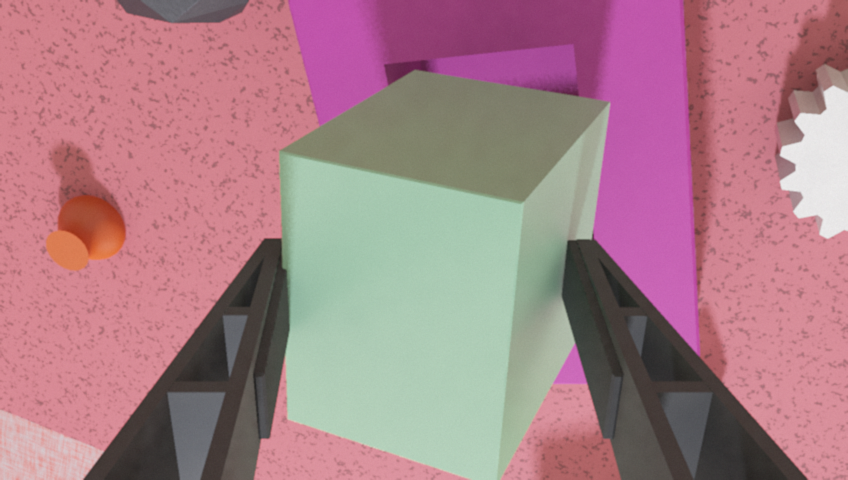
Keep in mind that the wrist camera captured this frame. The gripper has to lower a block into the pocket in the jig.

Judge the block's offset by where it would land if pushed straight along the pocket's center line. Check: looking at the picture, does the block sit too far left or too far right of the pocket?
Too far right
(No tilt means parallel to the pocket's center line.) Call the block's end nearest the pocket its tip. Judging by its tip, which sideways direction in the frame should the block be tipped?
Left
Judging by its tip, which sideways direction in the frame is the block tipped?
Right
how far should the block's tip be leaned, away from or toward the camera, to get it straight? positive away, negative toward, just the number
-2°
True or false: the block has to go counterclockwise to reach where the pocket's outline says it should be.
True.
